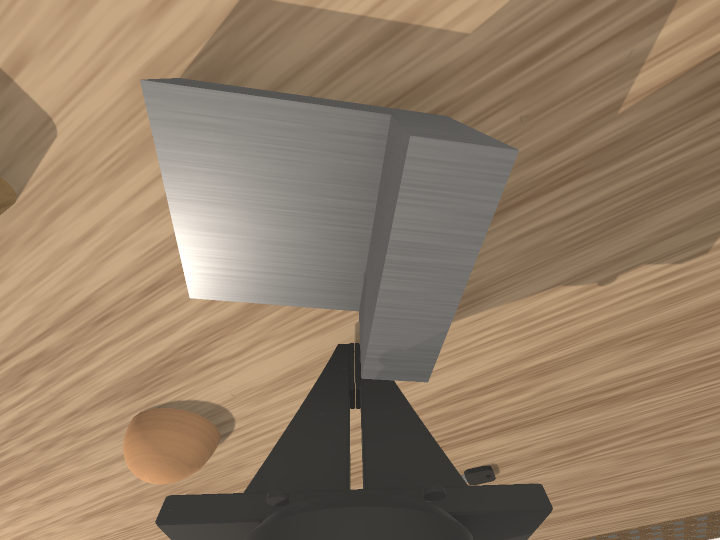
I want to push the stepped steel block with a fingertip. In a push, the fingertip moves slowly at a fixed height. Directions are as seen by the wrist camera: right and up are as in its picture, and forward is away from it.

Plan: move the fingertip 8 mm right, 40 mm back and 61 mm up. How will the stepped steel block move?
It slides, and turns counterclockwise by about 35° (seen from above).
